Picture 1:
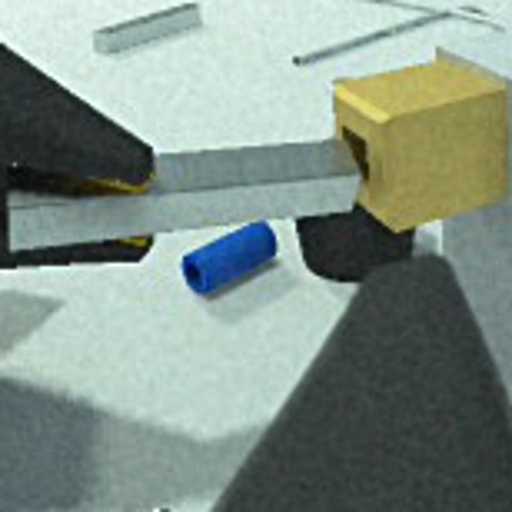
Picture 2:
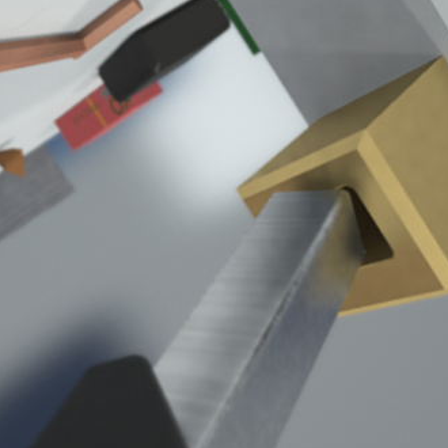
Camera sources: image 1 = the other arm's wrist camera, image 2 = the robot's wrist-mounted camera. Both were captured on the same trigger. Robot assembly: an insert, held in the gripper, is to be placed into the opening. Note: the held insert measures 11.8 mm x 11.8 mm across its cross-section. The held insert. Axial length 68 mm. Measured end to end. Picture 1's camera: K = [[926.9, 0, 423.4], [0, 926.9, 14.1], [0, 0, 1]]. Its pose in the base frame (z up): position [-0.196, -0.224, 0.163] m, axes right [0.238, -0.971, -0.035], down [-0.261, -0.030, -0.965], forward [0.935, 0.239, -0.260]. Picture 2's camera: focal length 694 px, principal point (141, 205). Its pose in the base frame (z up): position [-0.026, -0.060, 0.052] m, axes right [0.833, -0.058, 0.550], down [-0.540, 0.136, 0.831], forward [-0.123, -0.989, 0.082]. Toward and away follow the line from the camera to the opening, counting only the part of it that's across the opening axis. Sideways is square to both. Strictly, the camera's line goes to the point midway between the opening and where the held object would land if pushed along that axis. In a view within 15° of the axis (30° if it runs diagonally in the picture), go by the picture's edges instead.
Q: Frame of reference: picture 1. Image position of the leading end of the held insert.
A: (347, 174)
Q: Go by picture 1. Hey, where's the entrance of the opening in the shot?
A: (355, 159)
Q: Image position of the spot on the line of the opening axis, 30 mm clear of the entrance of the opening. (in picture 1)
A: (224, 193)
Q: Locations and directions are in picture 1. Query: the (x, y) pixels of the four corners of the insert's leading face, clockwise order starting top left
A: (344, 136), (361, 173), (350, 213), (335, 175)
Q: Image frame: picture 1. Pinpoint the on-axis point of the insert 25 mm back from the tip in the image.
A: (234, 185)
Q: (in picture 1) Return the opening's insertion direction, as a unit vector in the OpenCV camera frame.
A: [0.86, -0.16, 0.49]
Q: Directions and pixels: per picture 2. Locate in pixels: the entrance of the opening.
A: (339, 232)
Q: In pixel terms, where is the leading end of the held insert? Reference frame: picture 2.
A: (317, 225)
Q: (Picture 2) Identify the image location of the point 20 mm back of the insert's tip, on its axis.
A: (266, 315)
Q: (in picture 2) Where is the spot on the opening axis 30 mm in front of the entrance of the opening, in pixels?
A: (225, 358)
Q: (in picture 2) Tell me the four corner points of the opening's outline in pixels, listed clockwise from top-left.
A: (286, 209), (350, 184), (396, 257), (329, 275)
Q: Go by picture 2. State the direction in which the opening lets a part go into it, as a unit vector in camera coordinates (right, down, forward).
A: [0.63, -0.48, 0.62]
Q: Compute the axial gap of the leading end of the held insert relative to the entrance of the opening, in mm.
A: 2
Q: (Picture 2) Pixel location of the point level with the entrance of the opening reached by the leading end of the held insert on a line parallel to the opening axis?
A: (325, 217)
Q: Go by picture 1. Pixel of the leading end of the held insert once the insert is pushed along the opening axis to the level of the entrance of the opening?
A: (357, 171)
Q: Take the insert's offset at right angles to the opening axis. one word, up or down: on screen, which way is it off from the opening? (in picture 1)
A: down
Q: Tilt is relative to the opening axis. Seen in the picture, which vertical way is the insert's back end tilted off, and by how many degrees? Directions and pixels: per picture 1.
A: Up, 9°
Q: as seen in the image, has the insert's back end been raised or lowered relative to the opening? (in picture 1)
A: it's been raised.
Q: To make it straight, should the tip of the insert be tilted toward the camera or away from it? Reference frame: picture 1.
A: The tip should be tilted 2° away from the camera.
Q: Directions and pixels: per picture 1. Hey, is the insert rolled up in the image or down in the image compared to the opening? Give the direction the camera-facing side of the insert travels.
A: down
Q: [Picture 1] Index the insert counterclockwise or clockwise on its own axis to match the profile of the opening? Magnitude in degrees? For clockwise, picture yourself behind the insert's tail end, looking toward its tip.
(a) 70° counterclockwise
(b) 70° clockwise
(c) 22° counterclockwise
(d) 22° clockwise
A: c
